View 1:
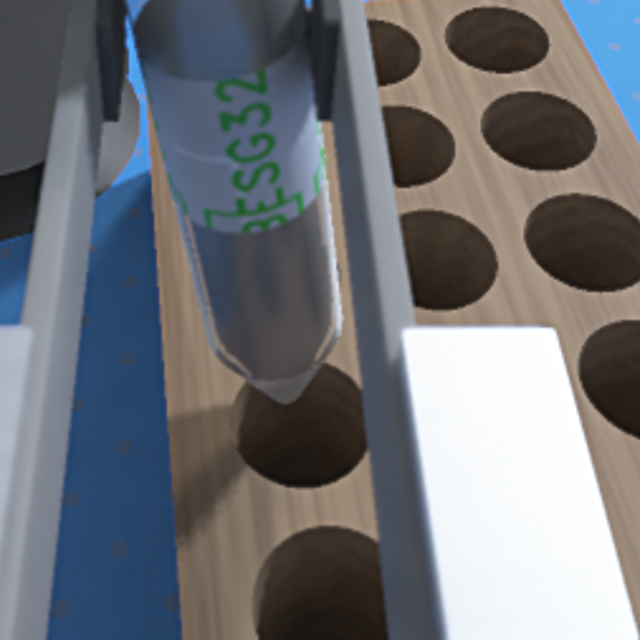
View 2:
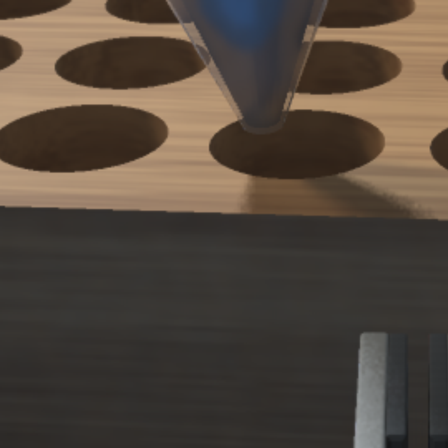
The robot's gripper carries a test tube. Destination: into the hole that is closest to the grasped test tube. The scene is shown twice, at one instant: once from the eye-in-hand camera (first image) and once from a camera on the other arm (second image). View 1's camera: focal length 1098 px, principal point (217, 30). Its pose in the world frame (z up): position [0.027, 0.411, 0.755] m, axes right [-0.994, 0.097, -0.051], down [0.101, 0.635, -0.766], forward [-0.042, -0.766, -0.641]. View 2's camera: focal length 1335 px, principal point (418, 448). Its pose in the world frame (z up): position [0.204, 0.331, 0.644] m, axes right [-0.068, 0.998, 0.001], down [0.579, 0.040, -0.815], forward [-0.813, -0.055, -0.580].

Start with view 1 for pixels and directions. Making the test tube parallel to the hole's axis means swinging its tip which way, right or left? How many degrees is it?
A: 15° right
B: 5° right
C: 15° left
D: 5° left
D
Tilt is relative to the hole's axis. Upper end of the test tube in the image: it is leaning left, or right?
left
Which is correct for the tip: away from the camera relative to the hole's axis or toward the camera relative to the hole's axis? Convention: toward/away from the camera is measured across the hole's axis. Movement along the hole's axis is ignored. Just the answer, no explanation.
Away
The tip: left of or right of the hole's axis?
Left
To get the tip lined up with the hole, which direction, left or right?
Right
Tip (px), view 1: (285, 388)
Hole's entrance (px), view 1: (301, 420)
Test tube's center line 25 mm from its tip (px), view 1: (271, 310)
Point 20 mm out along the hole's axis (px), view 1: (301, 359)
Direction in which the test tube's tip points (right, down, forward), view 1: [0.14, 0.76, 0.63]
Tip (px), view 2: (263, 124)
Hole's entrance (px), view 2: (297, 142)
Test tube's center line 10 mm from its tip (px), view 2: (256, 62)
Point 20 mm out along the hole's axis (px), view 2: (290, 12)
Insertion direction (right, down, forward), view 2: [0.00, 0.81, 0.58]
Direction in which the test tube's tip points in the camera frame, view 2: [0.02, 0.76, 0.65]
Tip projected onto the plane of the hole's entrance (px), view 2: (264, 147)
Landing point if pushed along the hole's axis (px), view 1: (285, 399)
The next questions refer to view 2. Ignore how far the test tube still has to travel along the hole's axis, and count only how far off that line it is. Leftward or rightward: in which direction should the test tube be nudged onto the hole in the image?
Rightward
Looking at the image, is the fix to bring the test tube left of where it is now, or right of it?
The fix is to bring it right.
